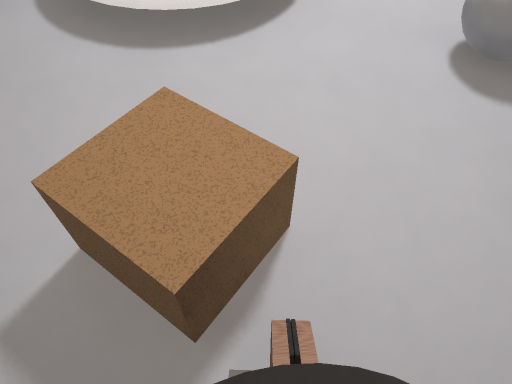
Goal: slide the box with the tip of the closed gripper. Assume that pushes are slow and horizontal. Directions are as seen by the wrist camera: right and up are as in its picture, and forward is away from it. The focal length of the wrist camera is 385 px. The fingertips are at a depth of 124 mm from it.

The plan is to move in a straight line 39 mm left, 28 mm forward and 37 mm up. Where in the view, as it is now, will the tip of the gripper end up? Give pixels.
[184, 221]

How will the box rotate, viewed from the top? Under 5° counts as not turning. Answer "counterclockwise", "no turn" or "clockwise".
no turn
